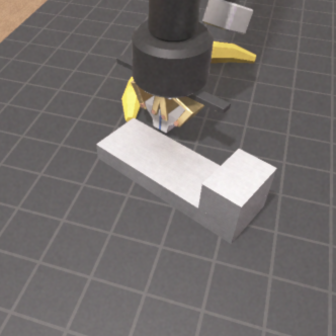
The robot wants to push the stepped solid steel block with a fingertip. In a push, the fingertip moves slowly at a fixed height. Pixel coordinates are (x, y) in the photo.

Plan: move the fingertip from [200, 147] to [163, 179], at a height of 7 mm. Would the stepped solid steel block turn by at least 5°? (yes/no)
yes
